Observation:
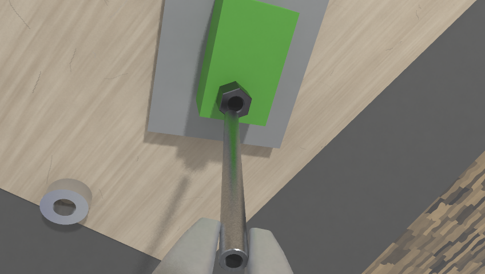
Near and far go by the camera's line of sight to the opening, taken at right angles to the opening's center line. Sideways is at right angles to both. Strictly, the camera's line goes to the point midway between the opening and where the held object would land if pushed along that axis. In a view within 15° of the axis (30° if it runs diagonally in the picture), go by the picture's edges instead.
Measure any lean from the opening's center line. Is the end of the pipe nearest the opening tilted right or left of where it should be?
right
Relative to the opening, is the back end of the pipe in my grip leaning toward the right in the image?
No
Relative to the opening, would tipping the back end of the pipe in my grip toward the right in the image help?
Yes
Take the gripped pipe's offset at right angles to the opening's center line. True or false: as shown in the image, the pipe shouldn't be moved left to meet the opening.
True
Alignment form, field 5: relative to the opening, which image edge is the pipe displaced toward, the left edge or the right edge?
Left edge
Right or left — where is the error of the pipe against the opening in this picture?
Left
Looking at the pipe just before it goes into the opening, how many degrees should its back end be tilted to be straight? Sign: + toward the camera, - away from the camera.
-7°
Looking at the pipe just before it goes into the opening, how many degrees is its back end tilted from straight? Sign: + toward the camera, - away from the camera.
+7°
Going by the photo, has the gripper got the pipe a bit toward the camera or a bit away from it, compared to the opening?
A bit away from the camera, 1.2 mm.
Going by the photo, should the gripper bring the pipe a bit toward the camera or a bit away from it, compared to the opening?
A bit toward the camera, 1.2 mm.
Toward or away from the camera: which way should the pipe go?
Toward the camera
